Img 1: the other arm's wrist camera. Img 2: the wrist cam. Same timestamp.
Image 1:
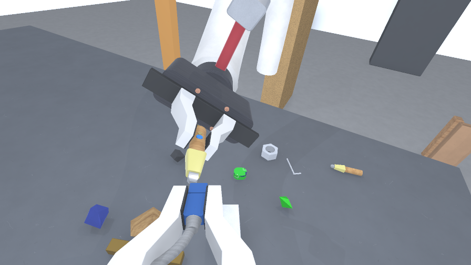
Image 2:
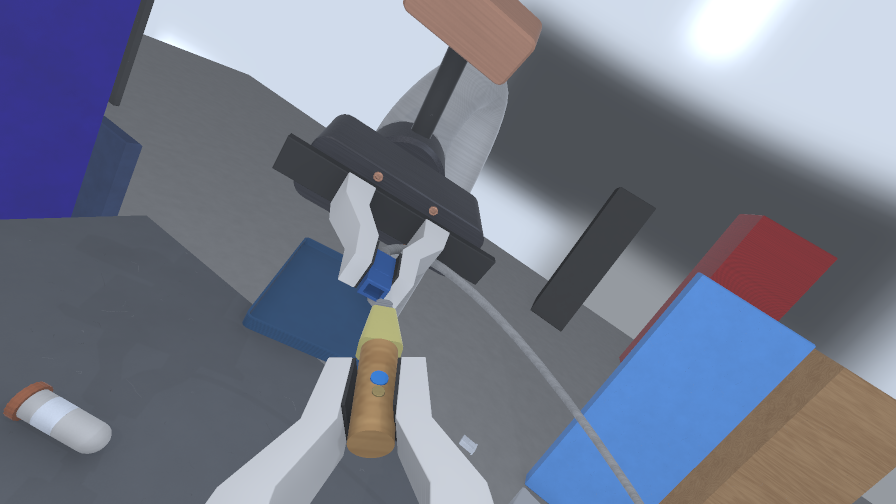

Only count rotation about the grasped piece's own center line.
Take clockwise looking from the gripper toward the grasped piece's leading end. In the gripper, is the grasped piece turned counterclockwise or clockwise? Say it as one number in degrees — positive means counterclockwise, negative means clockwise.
-15
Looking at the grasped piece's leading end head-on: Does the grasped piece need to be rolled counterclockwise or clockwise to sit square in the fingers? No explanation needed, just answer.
clockwise
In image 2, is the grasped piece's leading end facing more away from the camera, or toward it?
away
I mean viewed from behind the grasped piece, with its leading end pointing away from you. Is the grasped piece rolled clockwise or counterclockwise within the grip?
clockwise
